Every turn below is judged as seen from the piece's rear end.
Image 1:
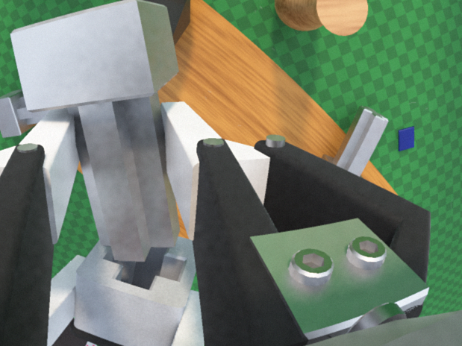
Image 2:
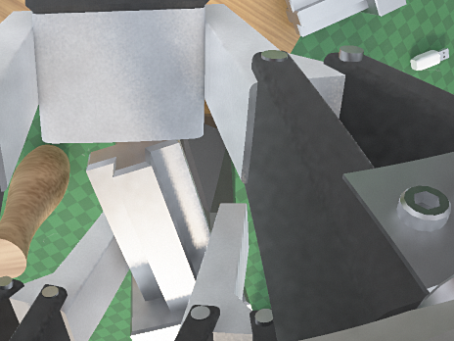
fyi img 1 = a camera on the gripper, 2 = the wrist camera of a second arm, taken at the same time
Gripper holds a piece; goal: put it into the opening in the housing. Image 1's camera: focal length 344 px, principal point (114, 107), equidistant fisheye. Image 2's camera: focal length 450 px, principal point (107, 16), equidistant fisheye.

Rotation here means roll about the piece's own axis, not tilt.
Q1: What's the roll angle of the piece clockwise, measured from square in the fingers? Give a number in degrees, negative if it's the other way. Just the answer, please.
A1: +20
